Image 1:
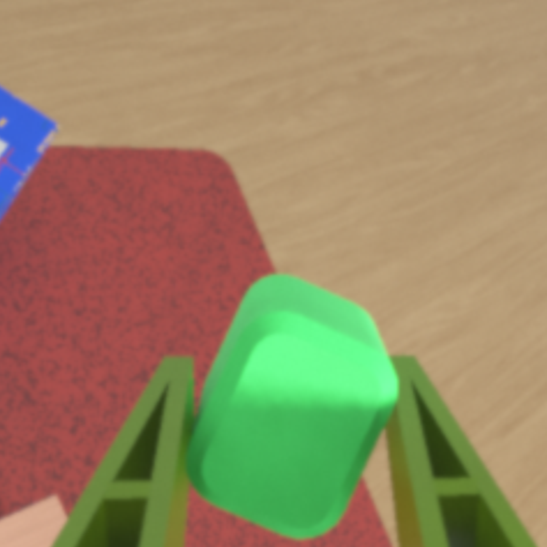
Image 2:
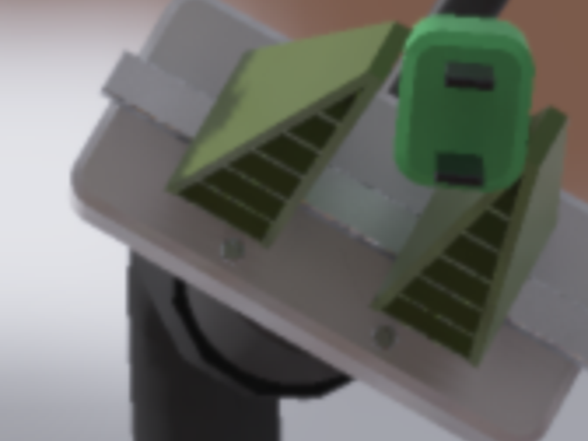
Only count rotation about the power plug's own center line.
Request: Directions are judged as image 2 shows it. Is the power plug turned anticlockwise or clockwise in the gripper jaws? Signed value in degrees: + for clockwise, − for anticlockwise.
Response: -24.7
